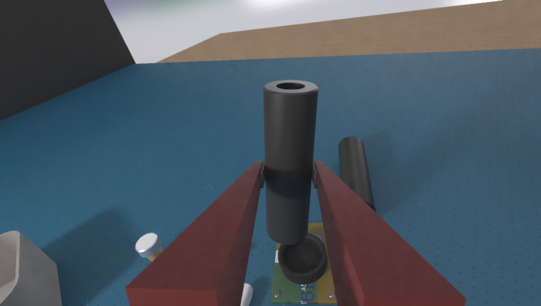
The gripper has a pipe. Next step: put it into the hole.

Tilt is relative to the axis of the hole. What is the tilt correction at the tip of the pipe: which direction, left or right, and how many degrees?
Right, 13°

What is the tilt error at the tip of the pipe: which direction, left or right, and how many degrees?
Left, 13°

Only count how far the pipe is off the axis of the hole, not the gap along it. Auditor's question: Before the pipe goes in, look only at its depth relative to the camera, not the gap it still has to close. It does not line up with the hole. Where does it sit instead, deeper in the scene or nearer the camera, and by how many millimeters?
Nearer the camera, 5.5 mm

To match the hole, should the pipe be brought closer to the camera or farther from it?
Farther

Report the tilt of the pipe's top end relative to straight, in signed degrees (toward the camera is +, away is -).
-5°

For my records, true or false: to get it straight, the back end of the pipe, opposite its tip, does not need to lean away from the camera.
True

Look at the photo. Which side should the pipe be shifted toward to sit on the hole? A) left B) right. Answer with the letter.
B

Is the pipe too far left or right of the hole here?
left

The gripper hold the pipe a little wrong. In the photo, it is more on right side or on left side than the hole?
Left side
